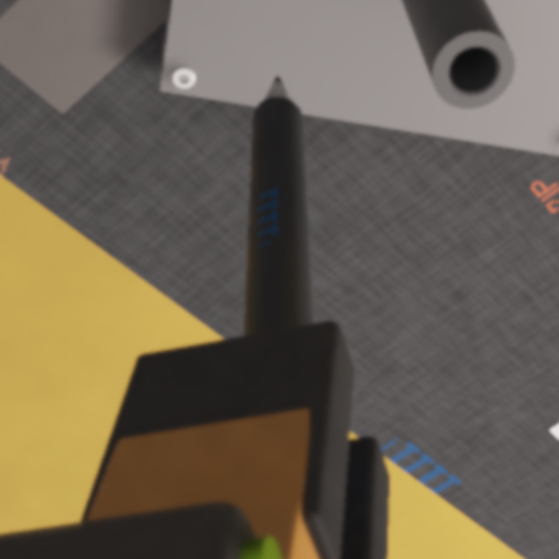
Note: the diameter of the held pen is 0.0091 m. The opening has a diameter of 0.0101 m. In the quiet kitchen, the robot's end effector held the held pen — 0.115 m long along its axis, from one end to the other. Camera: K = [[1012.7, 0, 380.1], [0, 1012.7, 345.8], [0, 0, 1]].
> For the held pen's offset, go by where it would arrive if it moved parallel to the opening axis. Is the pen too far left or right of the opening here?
left
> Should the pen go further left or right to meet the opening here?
right
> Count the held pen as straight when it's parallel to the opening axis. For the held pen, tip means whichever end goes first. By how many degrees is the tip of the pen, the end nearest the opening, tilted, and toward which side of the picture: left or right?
2° to the right
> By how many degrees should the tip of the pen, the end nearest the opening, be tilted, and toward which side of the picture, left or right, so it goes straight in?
2° to the left
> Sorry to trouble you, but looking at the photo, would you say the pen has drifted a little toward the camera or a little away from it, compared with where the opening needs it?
toward
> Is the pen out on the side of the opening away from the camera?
No
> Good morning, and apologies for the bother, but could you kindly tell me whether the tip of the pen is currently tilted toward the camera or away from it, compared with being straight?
Away
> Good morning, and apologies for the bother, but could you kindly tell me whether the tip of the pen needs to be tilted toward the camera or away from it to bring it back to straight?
Toward
